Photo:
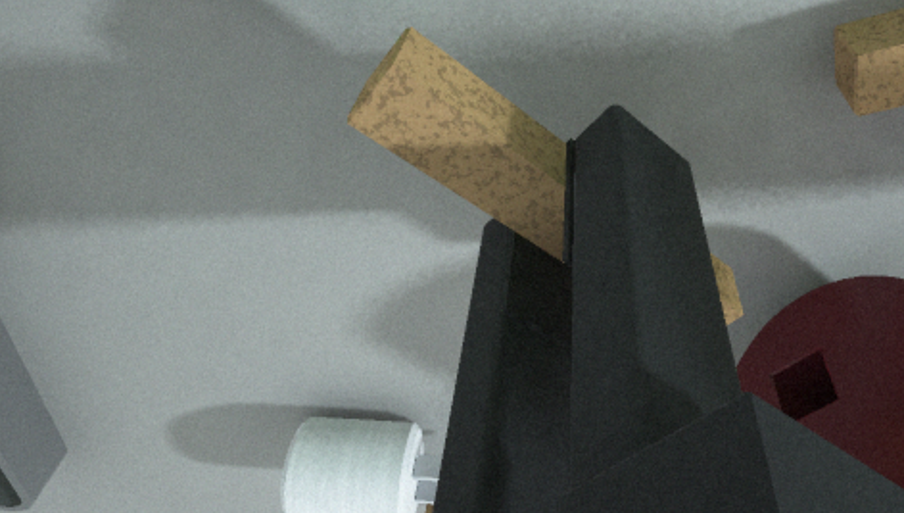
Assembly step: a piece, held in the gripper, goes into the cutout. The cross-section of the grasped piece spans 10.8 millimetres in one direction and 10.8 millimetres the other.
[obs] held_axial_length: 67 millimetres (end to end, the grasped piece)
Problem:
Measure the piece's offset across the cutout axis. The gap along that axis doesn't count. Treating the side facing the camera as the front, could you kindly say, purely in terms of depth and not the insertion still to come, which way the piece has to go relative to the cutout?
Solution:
Toward the back
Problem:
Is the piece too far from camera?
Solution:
No
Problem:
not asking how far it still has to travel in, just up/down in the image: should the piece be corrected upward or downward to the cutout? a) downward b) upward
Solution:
a
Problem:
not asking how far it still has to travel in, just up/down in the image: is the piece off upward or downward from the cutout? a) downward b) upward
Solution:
b
